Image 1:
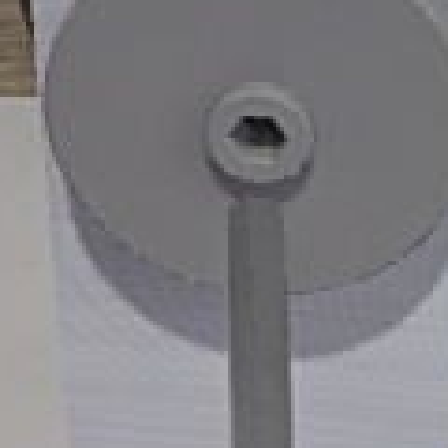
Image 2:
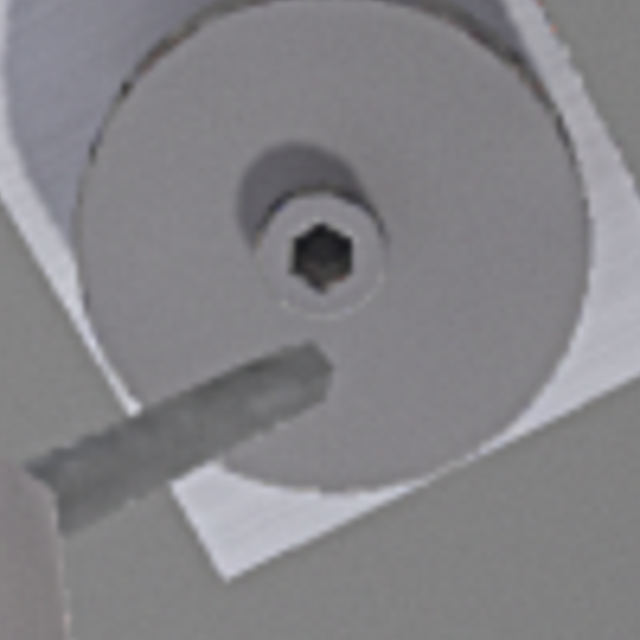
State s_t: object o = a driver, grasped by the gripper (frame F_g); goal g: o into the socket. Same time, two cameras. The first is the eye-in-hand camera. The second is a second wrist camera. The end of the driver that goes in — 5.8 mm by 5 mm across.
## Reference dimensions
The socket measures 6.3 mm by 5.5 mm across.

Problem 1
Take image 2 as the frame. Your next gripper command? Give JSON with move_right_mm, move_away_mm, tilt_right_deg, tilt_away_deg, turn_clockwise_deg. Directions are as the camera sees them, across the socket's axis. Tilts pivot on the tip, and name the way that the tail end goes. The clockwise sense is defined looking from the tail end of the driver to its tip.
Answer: {"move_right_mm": 0.3, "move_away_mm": -4.3, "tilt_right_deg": 16, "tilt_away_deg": 7, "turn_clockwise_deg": -16}
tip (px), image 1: (255, 212)
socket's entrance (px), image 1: (257, 139)
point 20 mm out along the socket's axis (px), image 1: (229, 232)
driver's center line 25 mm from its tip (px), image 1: (261, 415)
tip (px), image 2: (304, 373)
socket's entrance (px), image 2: (321, 255)
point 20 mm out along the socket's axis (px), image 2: (314, 320)
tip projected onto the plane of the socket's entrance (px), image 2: (313, 300)
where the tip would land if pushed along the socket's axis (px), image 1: (283, 115)
